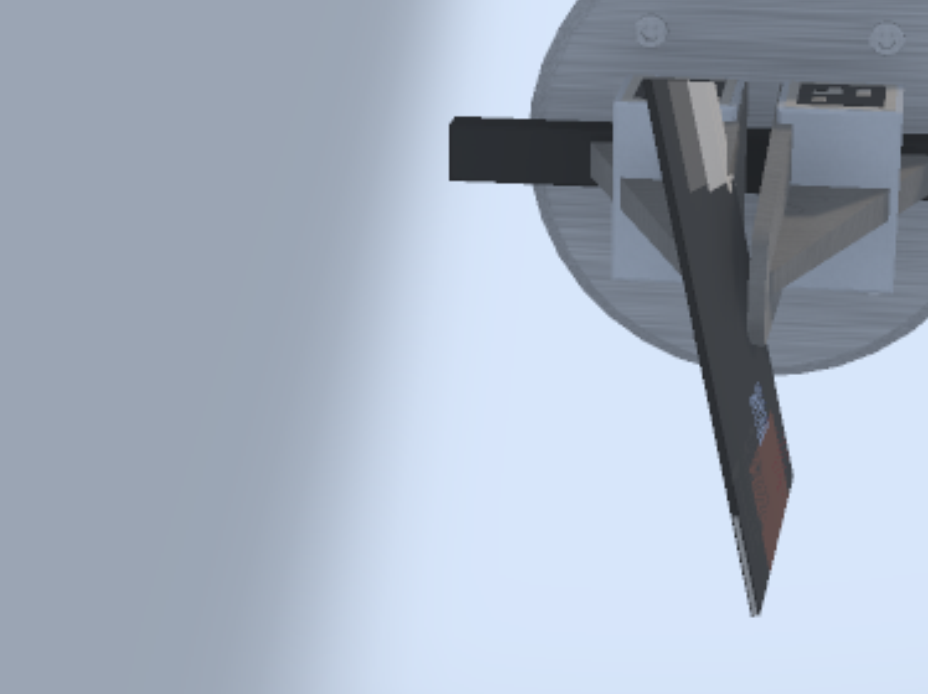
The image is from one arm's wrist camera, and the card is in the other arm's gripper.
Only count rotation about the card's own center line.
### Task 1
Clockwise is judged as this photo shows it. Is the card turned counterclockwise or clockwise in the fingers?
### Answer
Counterclockwise
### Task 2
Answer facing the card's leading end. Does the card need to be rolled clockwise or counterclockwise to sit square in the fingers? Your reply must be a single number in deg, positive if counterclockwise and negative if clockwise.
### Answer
-14
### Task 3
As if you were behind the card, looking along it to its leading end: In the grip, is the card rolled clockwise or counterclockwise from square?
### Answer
Clockwise
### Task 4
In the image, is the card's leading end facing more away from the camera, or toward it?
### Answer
Toward
